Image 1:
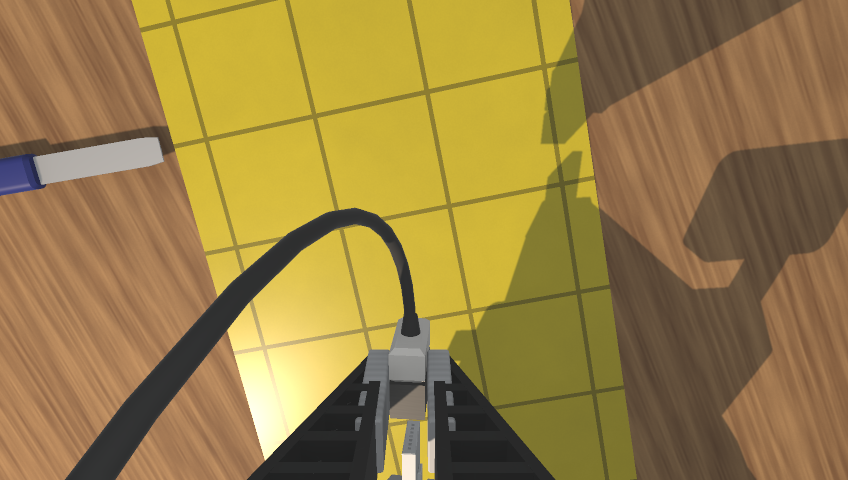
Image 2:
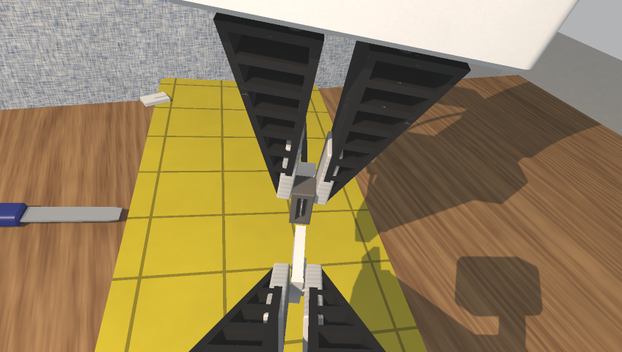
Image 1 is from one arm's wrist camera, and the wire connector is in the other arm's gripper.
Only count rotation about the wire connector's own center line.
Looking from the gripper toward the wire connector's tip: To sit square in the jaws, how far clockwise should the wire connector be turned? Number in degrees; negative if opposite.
-5
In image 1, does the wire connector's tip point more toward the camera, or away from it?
Toward
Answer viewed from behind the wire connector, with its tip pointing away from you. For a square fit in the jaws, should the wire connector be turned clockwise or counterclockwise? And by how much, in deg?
5° counterclockwise
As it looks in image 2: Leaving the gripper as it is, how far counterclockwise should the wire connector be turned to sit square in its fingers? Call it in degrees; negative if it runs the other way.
5
